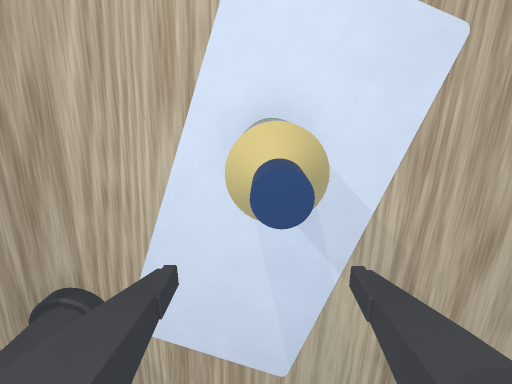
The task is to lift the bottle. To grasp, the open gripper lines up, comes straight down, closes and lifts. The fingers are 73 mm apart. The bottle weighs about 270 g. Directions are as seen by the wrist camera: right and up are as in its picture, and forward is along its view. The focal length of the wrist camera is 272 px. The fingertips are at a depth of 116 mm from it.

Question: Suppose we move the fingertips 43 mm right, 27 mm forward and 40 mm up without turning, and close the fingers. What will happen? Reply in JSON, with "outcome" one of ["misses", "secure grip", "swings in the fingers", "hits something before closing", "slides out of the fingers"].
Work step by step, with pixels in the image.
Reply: Open fingertips: [274, 183] and [414, 183]
Their height above the table: 128 mm
Way in: a finger hits the bottle at [264, 208].
Answer: {"outcome": "hits something before closing"}
